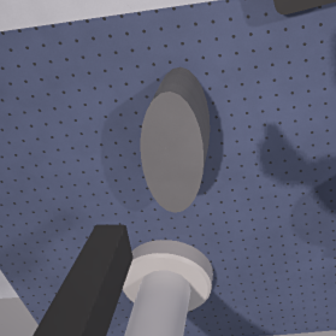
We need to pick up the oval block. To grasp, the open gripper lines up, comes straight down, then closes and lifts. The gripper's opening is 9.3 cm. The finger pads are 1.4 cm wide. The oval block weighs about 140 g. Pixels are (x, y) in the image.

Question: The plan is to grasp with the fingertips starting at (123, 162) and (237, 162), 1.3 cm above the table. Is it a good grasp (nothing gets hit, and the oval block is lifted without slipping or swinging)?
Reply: Yes
